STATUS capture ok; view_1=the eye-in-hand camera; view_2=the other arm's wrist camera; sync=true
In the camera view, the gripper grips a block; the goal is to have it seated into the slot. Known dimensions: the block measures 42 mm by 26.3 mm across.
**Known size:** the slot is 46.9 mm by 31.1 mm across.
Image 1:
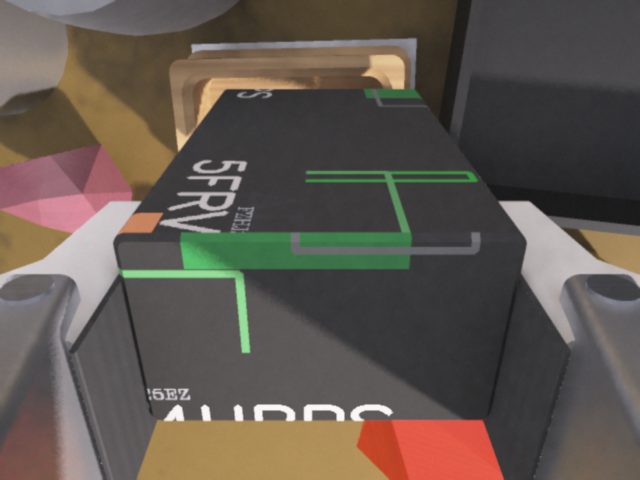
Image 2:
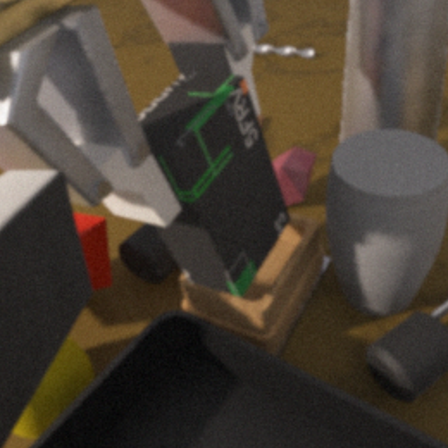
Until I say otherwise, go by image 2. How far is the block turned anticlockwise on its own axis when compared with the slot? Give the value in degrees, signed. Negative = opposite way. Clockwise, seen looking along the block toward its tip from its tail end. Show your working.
Across its tip, its midline runs from (215, 289) to (264, 214)
Matched to the slot, that would run from (216, 289) to (263, 214)
So it's rolled about 2° clockwise
Final answer: -2

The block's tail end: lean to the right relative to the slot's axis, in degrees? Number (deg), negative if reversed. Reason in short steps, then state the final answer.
Tip at (241, 249)
50 mm back along its center line: (197, 152)
If it were straight, that would be at (224, 145)
The difference has a component of 27.5 px to the left
At about 3.0 px/mm, that's 27.5 / 3.0 = 9.2 mm
Its tail end leans asin(9.2 / 50) = 11° that way, so its tip points to the right
Final answer: -11

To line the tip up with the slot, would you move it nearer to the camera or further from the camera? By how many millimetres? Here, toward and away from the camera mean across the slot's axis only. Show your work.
Image 2: tip at (241, 249), slot at (252, 249)
Image 1: tip at (319, 147), slot at (286, 144)
Let g be the gap along the axis, d the offset away from image 2's camera, and s the offset to the right in image 2
s ≈ -4.7 mm
In image 2 it looks 0.6 mm out along the axis: 0.71 g + 0.7 d + 0.01 s = 0.6
In image 1 it looks -5.0 mm out along the axis: 0.26 g + 0.96 d - 0.11 s = -5.0
Solving: g = 9.0 mm, d = -8.2 mm
Final answer: Further, 8.2 mm

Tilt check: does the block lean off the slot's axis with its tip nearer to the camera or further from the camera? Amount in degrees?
Further, 1°
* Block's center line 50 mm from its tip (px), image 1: (319, 259)
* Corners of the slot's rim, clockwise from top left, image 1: (187, 79), (384, 75), (381, 206), (201, 203)
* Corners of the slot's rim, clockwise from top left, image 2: (247, 207), (307, 224), (259, 300), (192, 276)
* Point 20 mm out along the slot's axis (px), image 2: (248, 214)
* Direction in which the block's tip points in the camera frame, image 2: [0.22, 0.71, 0.67]
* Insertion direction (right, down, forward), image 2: [0.05, 0.76, 0.65]
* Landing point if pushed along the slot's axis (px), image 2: (244, 264)
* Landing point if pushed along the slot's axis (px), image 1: (324, 140)

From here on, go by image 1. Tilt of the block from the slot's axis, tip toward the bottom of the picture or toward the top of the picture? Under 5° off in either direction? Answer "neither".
Up

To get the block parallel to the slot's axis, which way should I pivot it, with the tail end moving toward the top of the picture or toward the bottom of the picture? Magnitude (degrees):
Up, 8°
